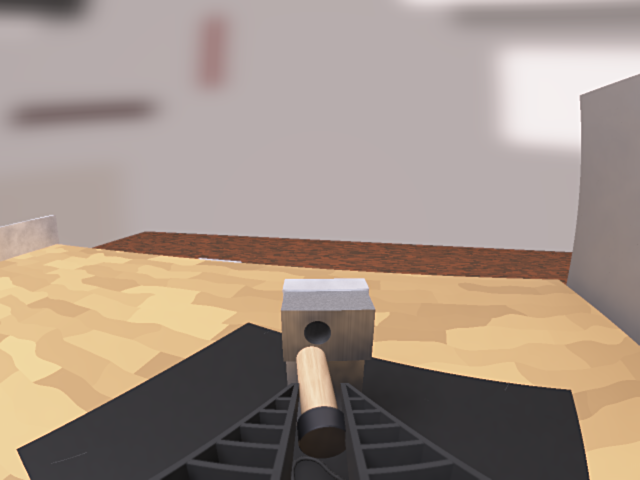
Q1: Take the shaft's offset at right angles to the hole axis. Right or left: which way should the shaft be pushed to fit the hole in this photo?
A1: It should be pushed to the right.

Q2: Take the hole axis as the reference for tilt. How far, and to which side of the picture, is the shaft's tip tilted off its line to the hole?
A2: 4.7° to the left

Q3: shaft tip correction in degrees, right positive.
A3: 4.7

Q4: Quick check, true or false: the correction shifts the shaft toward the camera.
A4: True

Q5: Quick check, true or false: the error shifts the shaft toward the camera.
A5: False
